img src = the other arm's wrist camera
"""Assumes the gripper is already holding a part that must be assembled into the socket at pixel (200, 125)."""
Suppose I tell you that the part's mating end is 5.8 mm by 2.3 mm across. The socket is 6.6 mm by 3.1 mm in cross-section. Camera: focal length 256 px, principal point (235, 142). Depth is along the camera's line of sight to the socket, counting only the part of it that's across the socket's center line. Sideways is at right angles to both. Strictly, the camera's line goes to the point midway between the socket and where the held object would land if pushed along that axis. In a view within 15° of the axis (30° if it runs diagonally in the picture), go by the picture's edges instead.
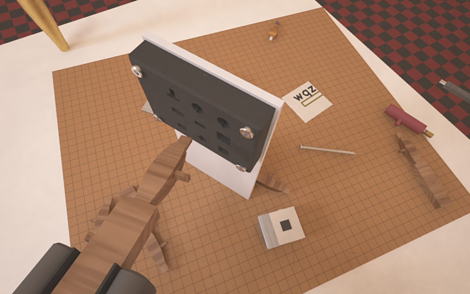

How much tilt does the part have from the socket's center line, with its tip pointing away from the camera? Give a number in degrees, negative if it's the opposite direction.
19
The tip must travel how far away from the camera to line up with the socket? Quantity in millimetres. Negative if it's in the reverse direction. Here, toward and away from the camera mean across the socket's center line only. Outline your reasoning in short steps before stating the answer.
Tip at (186, 138), socket at (200, 125)
Gap along the axis ≈ 12.0 mm
Pushed straight in, it lands at (201, 119)
Its miss has a component of 5.4 px closer to the camera
Scale that way ≈ 0.76 px/mm
Offset = 5.4 / 0.76 = 7.1 mm
So: 7.1
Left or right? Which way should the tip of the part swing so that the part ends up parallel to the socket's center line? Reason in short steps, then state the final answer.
Tip at (186, 138)
50 mm back along its center line: (122, 237)
If it were straight, that would be at (110, 233)
The difference has a component of 11.2 px right
At about 2.77 px/mm, that's 11.2 / 2.77 = 4.0 mm
Its tail end leans asin(4.0 / 50) = 5° that way, so its tip points left
So: Right
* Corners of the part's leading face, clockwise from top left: (181, 134), (192, 138), (192, 141), (181, 137)
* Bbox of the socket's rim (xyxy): [194, 120, 205, 129]
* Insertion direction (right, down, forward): [0.53, -0.75, 0.40]
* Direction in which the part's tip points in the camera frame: [0.32, -0.69, 0.65]
